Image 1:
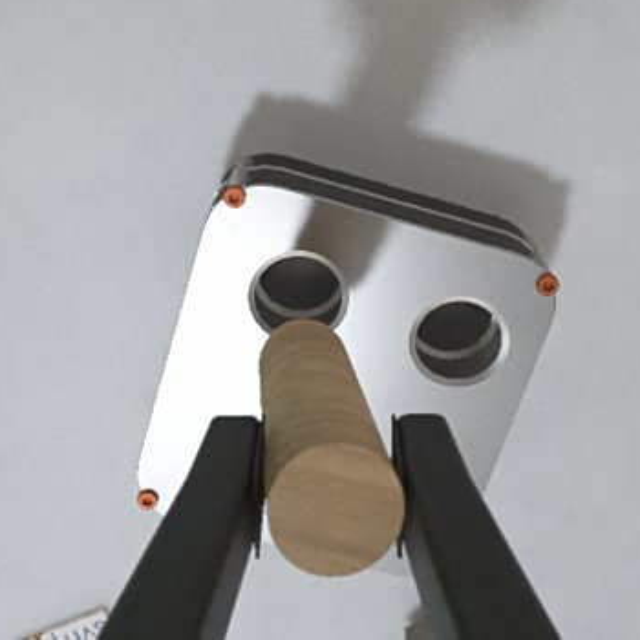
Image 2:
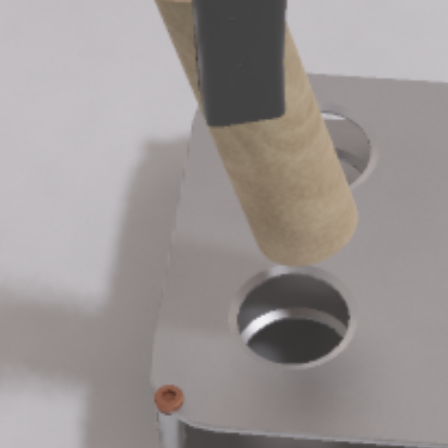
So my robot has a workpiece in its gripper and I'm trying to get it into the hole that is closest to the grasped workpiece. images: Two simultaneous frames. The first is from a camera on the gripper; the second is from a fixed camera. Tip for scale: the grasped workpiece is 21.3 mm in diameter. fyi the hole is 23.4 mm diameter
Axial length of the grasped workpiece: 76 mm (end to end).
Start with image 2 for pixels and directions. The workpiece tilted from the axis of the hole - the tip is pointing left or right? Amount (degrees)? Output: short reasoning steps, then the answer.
Tip at (306,224)
30 mm back along its center line: (267,126)
If it were straight, that would be at (301,129)
The difference has a component of 34.3 px left
At about 5.18 px/mm, that's 34.3 / 5.18 = 6.6 mm
Its back end leans asin(6.6 / 30) = 13° that way, so its tip points right
Answer: Right, 13°

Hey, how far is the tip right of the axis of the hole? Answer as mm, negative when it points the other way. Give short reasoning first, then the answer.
Tip at (306,224), hole at (293,316)
Gap along the axis ≈ 27.4 mm
Pushed straight in, it lands at (310,305)
Its miss has a component of 17.6 px right
Scale that way ≈ 4.82 px/mm
Offset = 17.6 / 4.82 = 3.7 mm
Answer: 3.7

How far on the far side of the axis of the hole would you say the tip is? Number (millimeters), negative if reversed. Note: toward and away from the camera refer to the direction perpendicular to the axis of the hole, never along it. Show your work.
Image 2: tip at (306,224), hole at (293,316)
Image 1: tip at (303,363), hole at (298,298)
Let g be the gap along the axis, d the offset away from image 2's camera, and s the offset to the right in image 2
s ≈ 3.6 mm
In image 2 it looks 18.1 mm out along the axis: 0.59 g + 0.81 d = 18.1
In image 1 it looks 2.3 mm across the axis (right is positive): 1.0 d - 0.06 s = 2.3
Solving: g = 27.2 mm, d = 2.5 mm
Answer: 2.5

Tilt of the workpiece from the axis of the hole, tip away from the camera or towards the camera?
Towards
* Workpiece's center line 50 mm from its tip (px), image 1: (321,445)
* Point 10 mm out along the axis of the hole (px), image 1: (296,315)
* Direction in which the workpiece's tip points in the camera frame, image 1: [-0.09, -0.06, 0.99]
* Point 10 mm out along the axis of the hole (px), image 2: (291,287)
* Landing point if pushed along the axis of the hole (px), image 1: (305,311)

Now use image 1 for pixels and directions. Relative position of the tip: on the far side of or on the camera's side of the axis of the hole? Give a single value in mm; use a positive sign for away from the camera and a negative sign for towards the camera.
3.8

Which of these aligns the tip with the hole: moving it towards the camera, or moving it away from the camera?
Towards
